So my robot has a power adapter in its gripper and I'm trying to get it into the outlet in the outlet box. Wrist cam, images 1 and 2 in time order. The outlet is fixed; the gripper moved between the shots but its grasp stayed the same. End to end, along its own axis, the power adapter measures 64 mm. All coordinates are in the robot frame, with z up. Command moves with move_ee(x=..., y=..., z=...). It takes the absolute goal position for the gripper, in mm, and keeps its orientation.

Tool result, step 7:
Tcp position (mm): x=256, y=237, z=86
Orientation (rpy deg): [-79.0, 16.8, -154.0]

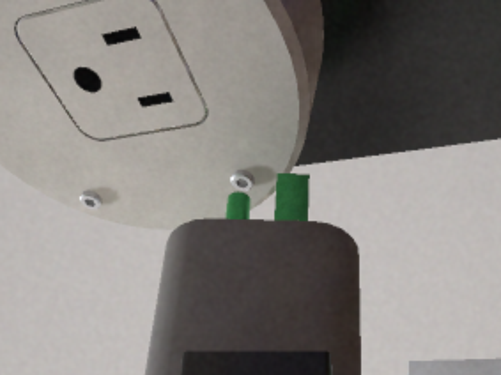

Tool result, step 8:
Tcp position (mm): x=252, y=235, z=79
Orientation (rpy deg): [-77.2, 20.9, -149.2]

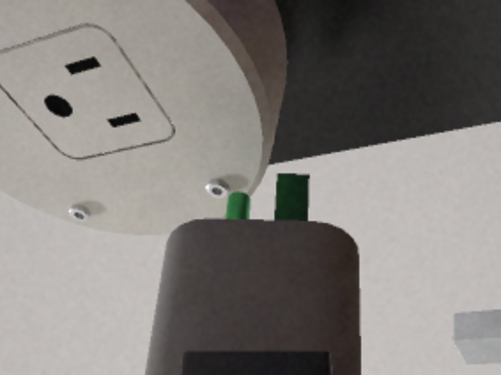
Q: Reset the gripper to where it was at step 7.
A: move_ee(x=256, y=237, z=86)
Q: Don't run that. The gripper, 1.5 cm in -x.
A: move_ee(x=237, y=235, z=79)
